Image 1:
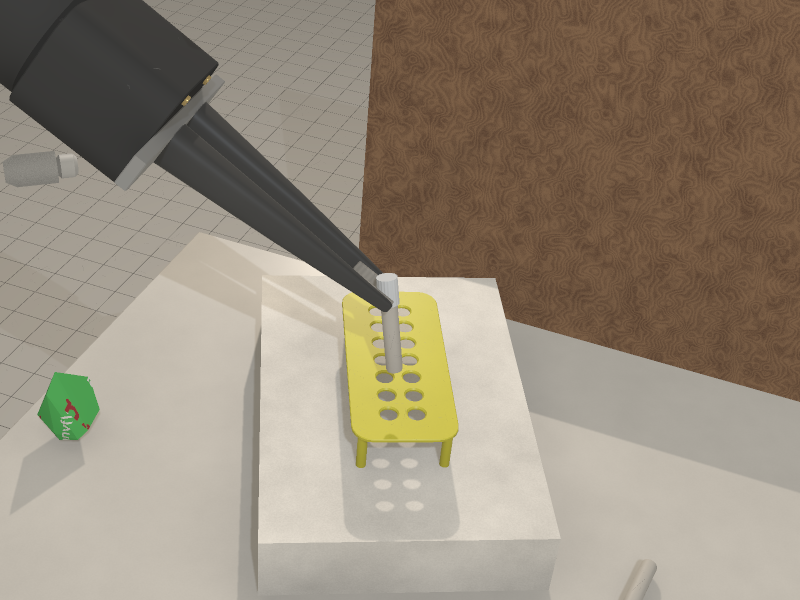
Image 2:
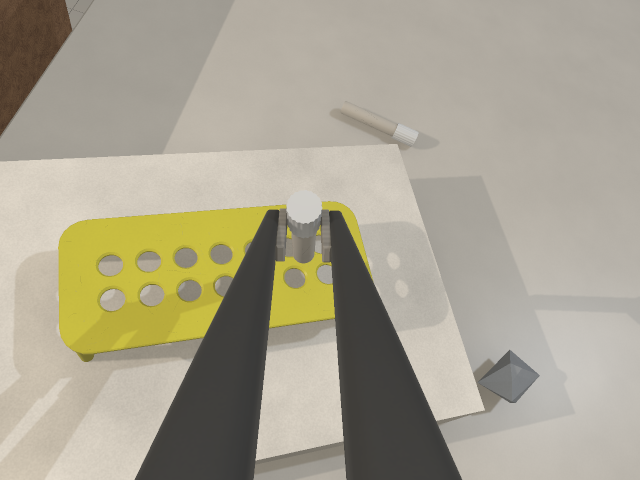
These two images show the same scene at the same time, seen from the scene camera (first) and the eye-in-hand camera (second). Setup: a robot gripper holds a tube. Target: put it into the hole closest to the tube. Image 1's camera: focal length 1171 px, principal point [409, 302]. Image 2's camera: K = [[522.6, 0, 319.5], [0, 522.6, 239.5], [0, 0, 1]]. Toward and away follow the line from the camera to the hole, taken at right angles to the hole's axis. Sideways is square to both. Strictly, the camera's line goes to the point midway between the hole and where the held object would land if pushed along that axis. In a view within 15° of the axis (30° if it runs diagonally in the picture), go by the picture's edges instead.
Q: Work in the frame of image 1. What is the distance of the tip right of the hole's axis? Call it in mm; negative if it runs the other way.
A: 2.6

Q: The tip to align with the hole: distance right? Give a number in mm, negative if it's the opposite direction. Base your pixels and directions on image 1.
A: -2.6

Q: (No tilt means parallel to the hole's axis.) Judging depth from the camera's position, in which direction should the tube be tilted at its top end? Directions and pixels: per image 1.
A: Toward the camera's position

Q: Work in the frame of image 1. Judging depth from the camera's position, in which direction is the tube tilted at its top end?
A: Away from the camera's position

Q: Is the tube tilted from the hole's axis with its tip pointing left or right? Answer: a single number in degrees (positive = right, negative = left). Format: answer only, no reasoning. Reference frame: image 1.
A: 9.1

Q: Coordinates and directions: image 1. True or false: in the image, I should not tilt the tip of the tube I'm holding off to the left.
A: False
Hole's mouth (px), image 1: [386, 394]
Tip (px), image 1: [394, 369]
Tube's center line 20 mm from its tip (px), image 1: [391, 333]
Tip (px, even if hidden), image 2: [303, 253]
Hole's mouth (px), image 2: [295, 277]
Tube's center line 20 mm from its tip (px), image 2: [303, 237]
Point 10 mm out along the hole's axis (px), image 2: [300, 267]
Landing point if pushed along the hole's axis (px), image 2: [295, 270]
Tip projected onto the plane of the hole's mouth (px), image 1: [392, 395]
